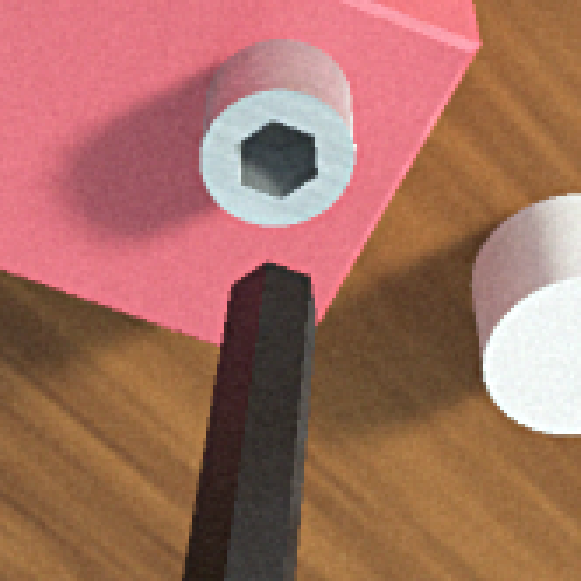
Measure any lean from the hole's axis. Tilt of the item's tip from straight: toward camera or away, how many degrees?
Away, 4°
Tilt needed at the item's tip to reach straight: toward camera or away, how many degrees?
Toward, 4°
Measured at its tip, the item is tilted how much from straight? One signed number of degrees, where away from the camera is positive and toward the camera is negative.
+4°
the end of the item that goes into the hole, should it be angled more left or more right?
left
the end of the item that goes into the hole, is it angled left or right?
right
